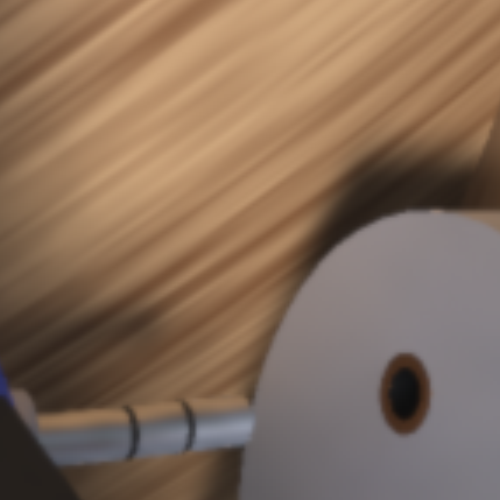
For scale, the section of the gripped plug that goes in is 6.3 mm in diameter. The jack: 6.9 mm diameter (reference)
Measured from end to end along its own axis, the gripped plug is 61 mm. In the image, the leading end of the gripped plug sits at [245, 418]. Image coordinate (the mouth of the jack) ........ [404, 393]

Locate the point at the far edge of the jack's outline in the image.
[388, 395]
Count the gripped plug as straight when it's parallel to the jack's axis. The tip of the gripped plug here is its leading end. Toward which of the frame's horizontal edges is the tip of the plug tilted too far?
Toward the top edge
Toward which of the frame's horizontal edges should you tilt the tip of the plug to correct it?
Toward the bottom edge
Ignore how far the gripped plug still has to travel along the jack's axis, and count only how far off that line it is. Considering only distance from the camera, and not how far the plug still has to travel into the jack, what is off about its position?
It is too far from the camera
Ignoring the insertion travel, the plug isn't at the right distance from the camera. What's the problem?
It's too far from the camera.
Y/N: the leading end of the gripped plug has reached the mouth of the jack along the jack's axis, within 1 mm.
no
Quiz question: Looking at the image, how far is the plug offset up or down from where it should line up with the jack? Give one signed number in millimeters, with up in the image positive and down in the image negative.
-1.5 mm
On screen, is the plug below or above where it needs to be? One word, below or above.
below
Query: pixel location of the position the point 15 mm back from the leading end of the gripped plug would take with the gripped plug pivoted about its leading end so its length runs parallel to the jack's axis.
[141, 424]
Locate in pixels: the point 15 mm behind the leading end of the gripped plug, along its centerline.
[139, 431]
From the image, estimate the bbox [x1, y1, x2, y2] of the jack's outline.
[388, 367, 421, 420]
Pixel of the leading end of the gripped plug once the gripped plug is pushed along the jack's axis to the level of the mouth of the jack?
[385, 407]
